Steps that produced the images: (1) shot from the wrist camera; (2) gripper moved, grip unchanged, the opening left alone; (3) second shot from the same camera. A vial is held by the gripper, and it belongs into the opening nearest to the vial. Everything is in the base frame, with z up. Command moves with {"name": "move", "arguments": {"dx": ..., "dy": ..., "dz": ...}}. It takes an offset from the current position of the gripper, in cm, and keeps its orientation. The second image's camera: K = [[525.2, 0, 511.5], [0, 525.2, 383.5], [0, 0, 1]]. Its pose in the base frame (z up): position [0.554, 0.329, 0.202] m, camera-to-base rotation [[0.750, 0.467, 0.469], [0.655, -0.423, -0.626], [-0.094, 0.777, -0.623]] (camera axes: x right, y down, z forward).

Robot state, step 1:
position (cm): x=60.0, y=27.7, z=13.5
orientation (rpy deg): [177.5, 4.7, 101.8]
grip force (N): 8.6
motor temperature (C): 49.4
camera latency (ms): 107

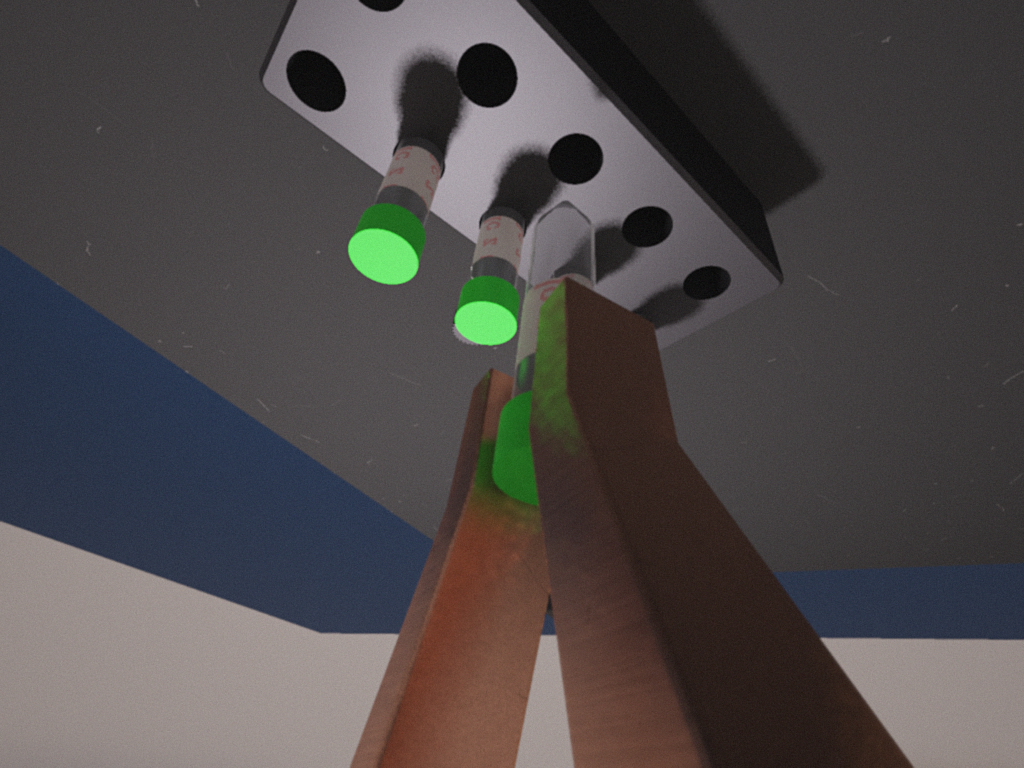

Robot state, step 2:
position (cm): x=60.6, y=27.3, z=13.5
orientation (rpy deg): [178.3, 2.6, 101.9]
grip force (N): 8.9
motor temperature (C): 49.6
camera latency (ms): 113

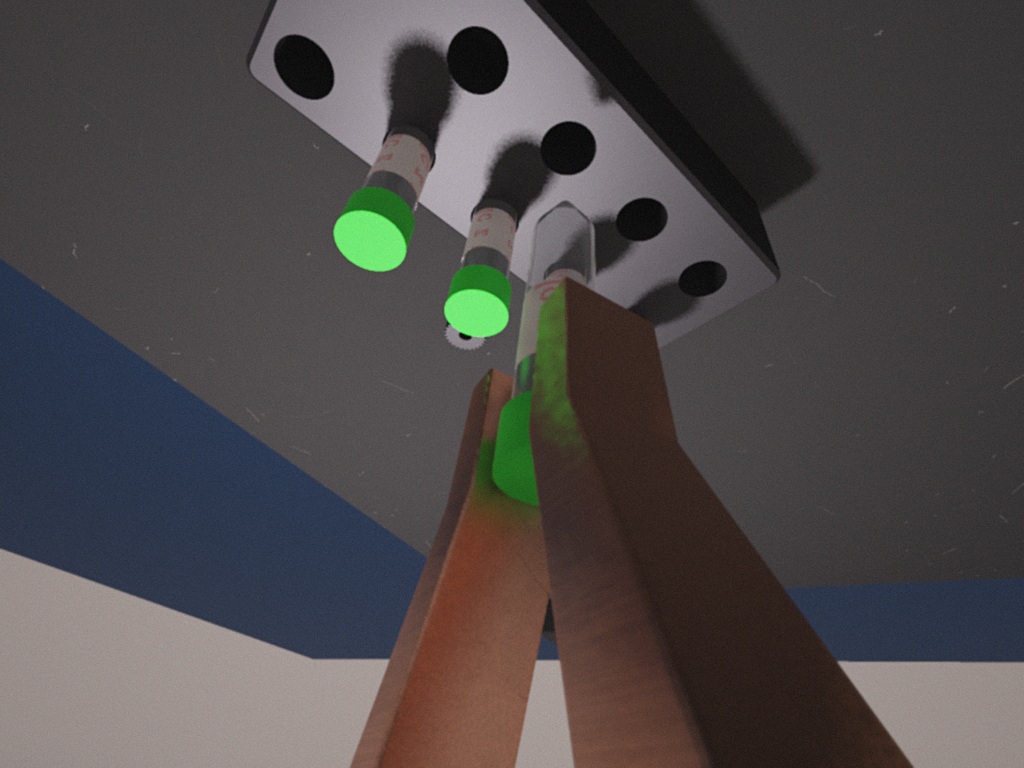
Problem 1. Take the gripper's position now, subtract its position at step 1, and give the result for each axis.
x=0.6, y=-0.4, z=0.0
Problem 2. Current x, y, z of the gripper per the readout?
x=60.6, y=27.3, z=13.5
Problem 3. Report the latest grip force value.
8.9 N
